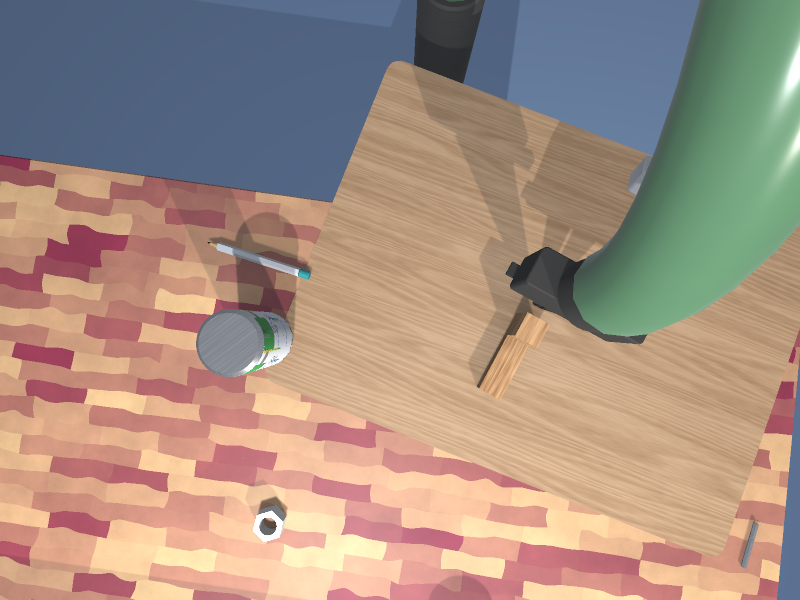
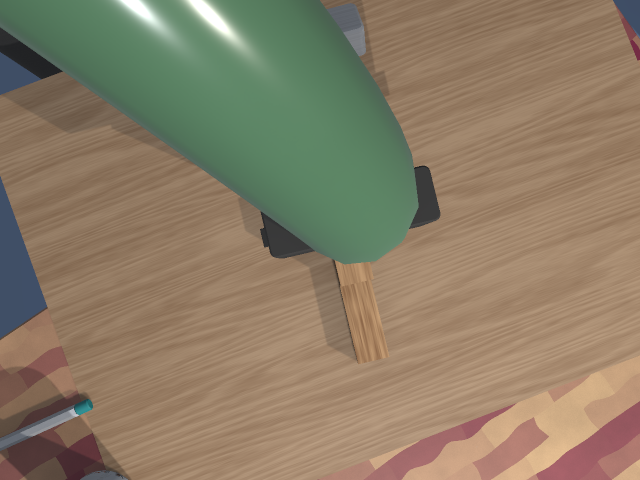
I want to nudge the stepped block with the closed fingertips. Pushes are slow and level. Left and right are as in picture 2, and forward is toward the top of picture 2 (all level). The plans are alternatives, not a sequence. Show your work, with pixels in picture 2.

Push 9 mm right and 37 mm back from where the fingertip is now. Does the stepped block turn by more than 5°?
Center of mass: (357, 289)
Path: (342, 226) to (351, 267)
The line of the push goes through the center of mass.
That leaves almost no lever to turn it.
Answer: No

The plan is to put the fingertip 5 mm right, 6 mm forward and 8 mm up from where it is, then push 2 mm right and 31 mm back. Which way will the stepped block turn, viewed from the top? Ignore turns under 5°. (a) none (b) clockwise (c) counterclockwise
Center of mass: (357, 289)
Path: (348, 218) to (350, 253)
Looking along the push, its line passes 4 mm right of the center of mass.
That leaves almost no lever to turn it.
Answer: a

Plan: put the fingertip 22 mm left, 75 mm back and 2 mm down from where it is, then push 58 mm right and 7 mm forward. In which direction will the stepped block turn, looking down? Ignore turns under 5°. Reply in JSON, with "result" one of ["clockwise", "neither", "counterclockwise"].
Center of mass: (357, 289)
Path: (317, 309) to (381, 301)
Looking along the push, its line passes 13 mm right of the center of mass.
Pushing on the right turns it counterclockwise.
Answer: {"result": "counterclockwise"}
